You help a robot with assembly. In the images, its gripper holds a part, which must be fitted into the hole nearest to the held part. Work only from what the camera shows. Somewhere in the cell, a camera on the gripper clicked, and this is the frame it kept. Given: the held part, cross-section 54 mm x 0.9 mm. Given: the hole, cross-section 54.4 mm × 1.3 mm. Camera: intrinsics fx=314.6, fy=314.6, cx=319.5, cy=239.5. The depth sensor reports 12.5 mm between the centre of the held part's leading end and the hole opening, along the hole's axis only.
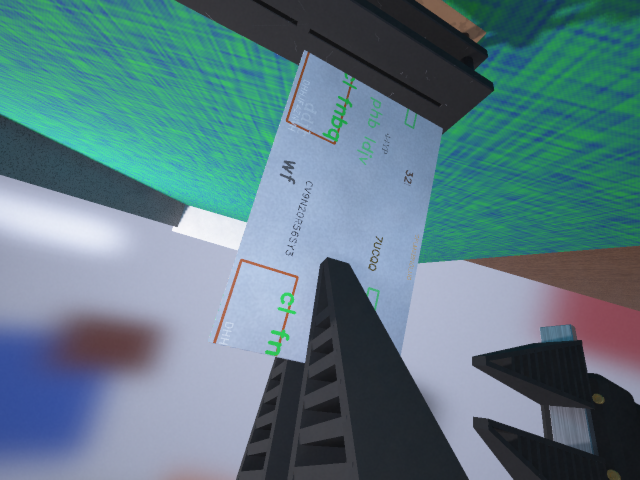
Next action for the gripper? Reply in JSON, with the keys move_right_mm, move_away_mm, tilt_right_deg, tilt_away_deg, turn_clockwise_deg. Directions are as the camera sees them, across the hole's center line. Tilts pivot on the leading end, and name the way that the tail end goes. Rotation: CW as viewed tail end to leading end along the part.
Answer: {"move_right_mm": 0.1, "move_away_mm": 1.2, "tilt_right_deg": 9, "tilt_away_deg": -12, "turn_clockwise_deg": 0}

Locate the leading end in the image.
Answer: (378, 92)

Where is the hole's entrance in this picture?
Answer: (380, 71)

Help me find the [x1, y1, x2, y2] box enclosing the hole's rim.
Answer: [311, 31, 439, 106]

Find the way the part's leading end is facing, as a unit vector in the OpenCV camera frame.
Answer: [0.25, -0.94, 0.24]

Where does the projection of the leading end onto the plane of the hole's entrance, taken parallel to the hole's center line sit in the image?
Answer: (380, 68)
